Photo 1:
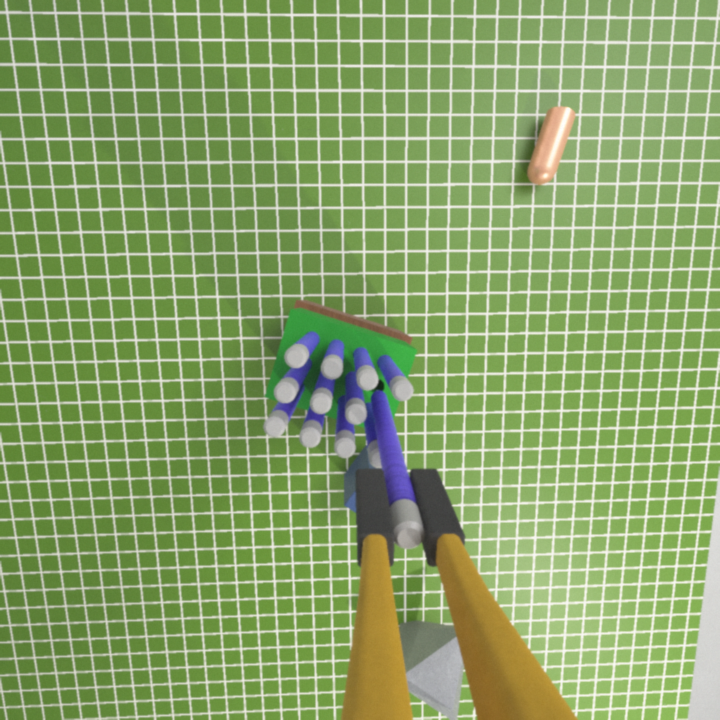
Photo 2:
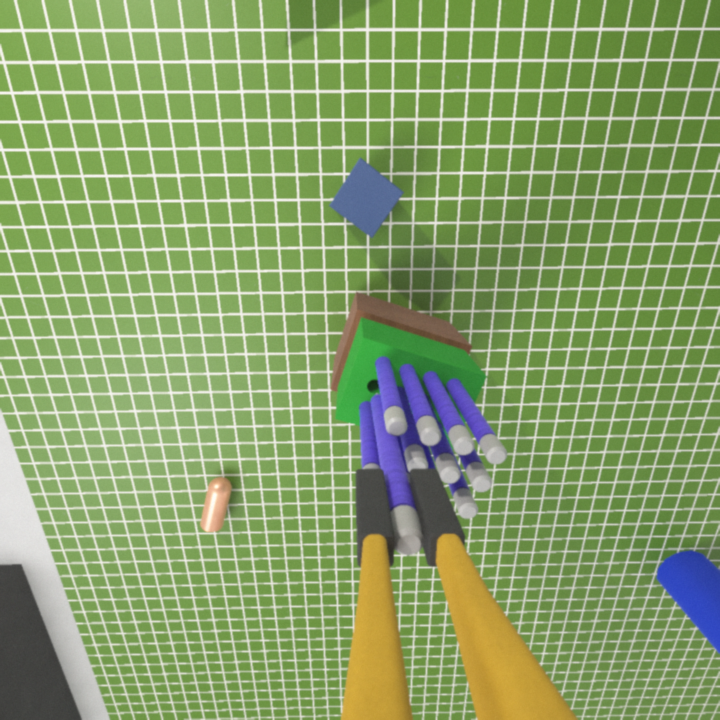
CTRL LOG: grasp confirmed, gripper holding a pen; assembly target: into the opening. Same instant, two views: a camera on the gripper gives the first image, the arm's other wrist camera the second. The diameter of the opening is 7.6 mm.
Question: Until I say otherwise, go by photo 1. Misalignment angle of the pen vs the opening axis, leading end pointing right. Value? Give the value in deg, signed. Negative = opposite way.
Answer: 0
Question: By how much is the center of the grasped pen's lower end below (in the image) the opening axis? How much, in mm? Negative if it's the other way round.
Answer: 0.0
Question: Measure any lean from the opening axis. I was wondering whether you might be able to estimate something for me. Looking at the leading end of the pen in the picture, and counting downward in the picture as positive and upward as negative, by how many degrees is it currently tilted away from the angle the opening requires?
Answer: -6°
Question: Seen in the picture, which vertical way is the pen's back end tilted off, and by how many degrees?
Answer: Down, 6°
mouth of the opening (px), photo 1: (376, 386)
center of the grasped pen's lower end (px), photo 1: (377, 390)
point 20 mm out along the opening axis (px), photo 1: (380, 396)
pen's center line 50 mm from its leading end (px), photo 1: (386, 435)
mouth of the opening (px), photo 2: (374, 386)
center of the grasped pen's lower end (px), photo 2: (376, 393)
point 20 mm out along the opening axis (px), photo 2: (377, 404)
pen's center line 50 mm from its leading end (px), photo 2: (386, 440)
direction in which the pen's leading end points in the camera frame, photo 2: [-0.03, -0.24, 0.97]
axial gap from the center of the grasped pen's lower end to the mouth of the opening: 8.5 mm
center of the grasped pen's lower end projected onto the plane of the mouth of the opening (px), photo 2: (375, 386)
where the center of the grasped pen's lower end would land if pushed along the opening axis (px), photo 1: (375, 386)
